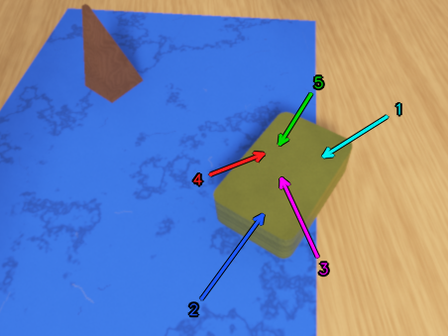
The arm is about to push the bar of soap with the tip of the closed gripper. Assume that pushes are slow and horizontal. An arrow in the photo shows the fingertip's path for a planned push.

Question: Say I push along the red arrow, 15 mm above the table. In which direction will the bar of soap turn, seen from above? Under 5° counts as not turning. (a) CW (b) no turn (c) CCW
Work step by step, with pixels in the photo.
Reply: The push goes from (210, 174) to (263, 154).
In the photo, it goes mostly right.
The center of mass is at (285, 179).
The push's line passes above the center of mass.
Pushing right, above the center of mass, turns it clockwise.
Answer: a
